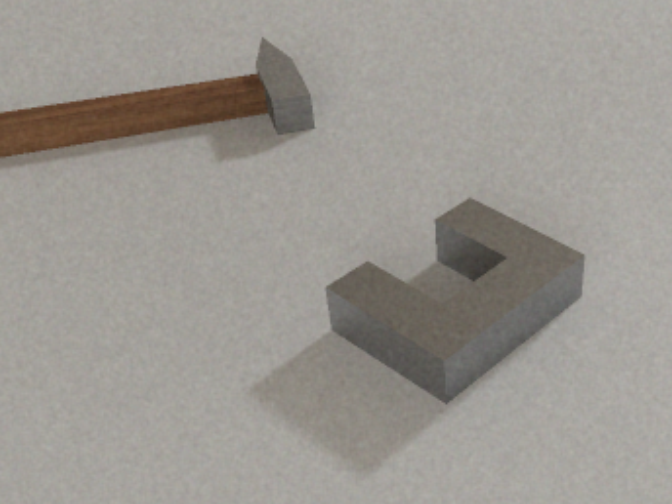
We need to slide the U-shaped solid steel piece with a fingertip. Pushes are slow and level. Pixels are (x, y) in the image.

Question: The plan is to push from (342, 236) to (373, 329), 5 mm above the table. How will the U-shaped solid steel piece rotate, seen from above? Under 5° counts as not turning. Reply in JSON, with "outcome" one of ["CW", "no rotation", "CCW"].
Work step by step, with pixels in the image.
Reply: In the image, it goes mostly down.
The center of mass is at (468, 297). Projected to the push's height, it's at (468, 309).
The push's line passes left of the center of mass.
Pushing down, left of the center of mass, turns it counterclockwise.
Answer: {"outcome": "CCW"}
